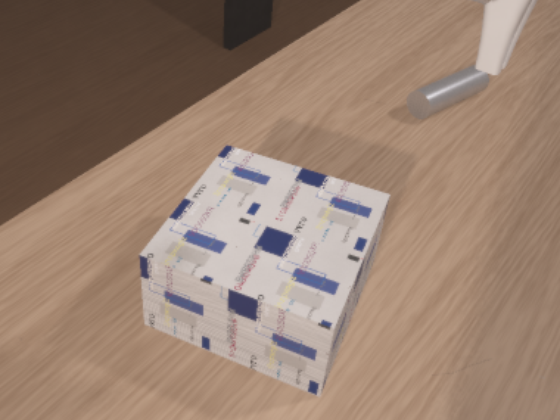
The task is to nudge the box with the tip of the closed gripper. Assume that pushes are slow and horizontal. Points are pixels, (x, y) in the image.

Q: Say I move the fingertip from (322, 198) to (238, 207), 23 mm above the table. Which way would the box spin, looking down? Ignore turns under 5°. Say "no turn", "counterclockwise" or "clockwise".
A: counterclockwise
